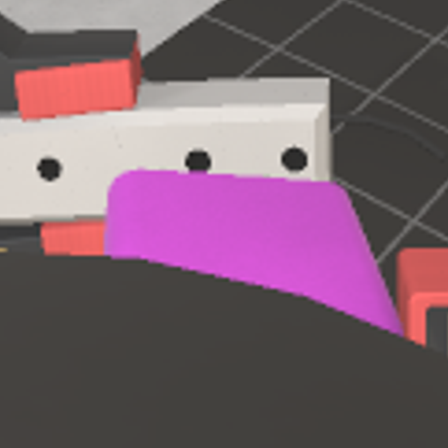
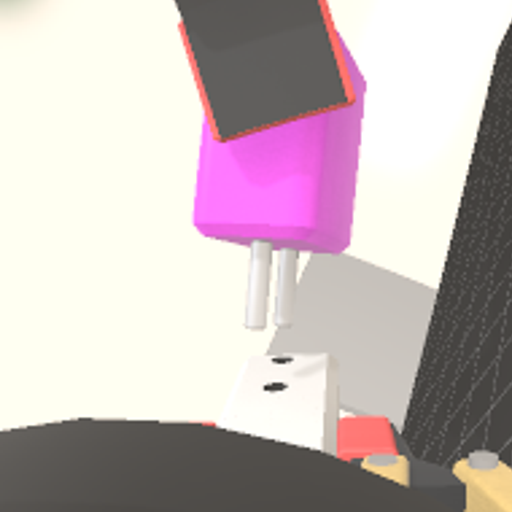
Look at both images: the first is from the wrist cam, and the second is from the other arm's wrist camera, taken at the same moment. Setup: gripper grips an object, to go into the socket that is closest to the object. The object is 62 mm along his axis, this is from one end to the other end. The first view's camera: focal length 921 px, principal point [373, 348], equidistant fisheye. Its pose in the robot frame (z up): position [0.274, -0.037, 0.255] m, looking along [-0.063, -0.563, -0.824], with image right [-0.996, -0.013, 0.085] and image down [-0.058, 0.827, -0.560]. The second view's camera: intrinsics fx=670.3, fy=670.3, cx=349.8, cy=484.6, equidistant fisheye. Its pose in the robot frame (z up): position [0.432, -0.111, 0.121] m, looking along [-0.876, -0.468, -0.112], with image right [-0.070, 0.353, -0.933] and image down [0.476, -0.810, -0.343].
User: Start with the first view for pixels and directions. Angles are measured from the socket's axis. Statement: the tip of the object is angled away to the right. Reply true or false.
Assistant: false
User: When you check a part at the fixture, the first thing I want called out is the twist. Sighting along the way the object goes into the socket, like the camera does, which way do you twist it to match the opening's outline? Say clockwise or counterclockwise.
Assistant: counterclockwise
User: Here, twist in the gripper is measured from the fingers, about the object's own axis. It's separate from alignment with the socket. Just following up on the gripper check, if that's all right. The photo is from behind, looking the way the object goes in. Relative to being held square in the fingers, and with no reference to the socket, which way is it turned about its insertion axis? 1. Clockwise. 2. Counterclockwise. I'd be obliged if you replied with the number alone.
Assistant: 1
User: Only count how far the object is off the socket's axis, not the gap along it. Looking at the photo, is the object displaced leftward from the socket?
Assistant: Yes
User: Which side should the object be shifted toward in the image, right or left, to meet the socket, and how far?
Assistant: Right, 4.8 mm
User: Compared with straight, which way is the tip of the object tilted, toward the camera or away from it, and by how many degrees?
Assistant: Toward the camera, 2°
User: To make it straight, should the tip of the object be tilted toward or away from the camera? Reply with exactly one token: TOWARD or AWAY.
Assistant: AWAY
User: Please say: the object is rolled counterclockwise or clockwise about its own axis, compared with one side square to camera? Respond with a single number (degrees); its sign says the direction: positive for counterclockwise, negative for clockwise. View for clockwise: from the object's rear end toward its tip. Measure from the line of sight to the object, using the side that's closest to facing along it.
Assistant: -17
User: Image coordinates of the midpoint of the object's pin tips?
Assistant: [213, 181]
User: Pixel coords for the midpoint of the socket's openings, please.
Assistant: [246, 160]
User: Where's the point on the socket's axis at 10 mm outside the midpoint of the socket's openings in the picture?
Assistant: [240, 181]
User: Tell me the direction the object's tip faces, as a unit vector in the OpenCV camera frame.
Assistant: [-0.23, -0.64, 0.74]
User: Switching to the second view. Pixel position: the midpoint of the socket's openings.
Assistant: [279, 372]
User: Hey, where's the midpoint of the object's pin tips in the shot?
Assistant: [269, 327]
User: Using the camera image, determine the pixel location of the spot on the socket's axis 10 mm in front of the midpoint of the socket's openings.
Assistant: [276, 330]
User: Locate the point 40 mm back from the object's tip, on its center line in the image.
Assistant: [287, 144]
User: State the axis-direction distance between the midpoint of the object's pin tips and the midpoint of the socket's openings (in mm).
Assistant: 11.9 mm
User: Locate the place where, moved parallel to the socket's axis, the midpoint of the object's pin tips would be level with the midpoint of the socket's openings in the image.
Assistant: [273, 379]
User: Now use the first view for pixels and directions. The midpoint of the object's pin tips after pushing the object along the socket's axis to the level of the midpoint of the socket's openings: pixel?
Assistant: [221, 157]
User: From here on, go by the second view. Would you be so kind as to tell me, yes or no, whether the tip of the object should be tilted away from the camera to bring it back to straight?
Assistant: Yes
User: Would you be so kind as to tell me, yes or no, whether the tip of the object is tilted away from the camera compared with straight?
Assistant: No
